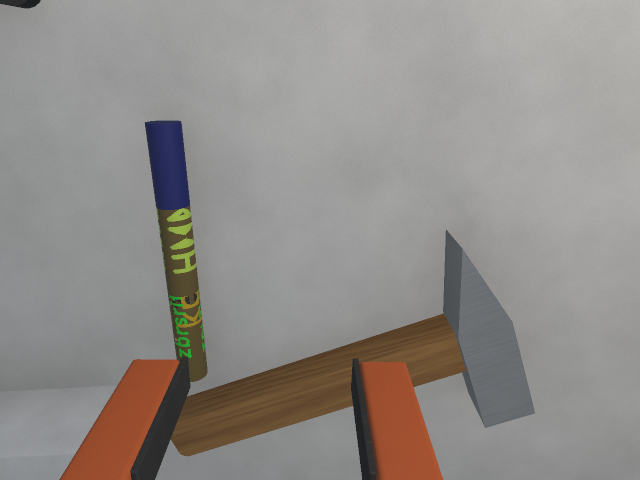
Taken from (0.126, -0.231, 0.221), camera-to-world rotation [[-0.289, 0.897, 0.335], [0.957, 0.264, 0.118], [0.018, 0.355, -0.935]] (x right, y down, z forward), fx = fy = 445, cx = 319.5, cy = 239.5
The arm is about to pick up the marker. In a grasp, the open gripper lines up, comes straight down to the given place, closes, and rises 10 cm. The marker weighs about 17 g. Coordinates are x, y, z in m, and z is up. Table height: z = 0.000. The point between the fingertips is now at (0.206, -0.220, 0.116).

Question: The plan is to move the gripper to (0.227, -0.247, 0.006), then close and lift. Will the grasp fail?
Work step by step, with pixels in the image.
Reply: Open fingertips: (184, 258) and (272, 259)
Their height above the table: 0.006 m
Way in: a finger hits the marker at (176, 274).
Answer: Yes

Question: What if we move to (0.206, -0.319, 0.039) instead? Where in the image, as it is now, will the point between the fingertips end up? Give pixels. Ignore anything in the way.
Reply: (55, 202)
